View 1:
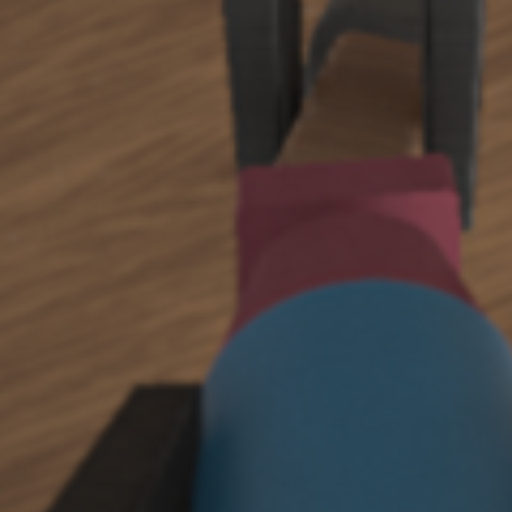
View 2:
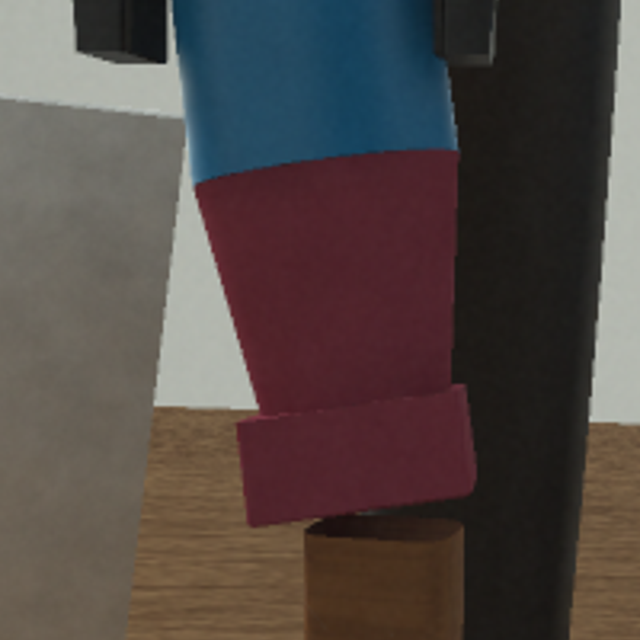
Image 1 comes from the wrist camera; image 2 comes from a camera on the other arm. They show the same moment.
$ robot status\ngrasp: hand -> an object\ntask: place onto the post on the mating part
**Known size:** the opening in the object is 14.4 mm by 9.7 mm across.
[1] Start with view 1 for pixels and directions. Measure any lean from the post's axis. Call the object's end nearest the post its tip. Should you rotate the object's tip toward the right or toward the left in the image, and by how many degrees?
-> Toward the right, 10°
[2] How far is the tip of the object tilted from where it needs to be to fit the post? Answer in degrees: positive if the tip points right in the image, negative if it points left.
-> -10°
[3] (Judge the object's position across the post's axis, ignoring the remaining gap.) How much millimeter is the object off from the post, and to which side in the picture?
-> 1.8 mm to the right
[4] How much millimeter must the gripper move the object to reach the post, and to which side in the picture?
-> 1.8 mm to the left
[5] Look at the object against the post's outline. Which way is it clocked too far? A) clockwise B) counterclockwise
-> B
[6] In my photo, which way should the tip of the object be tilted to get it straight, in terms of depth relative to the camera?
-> Away from the camera
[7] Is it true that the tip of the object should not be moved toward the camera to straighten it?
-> Yes
